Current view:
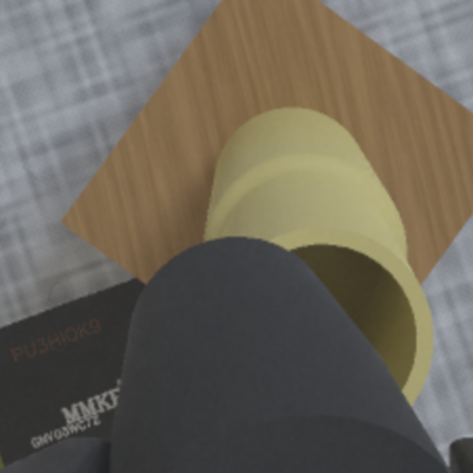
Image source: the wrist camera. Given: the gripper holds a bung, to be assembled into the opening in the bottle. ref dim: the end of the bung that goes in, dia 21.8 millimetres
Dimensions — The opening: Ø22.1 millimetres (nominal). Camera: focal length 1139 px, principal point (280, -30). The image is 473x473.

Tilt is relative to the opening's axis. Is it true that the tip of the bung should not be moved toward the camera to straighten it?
Yes
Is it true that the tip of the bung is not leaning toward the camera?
No
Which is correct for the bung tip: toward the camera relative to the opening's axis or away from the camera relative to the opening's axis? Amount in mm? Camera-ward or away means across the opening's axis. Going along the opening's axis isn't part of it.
11 mm toward
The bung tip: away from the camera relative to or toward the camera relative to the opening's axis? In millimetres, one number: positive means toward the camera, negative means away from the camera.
+11
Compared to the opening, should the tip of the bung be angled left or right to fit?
Right.
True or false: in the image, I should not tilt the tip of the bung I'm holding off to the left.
True
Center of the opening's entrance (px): (321, 339)
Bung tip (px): (231, 334)
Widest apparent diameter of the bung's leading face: 207 px
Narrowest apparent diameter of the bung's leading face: 189 px
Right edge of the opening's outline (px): (416, 330)
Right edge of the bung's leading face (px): (331, 319)
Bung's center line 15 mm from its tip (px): (254, 422)
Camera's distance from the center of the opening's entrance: 13.8 cm
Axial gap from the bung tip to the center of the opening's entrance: 29 mm
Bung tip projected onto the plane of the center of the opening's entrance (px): (235, 253)
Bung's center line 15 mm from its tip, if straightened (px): (228, 397)
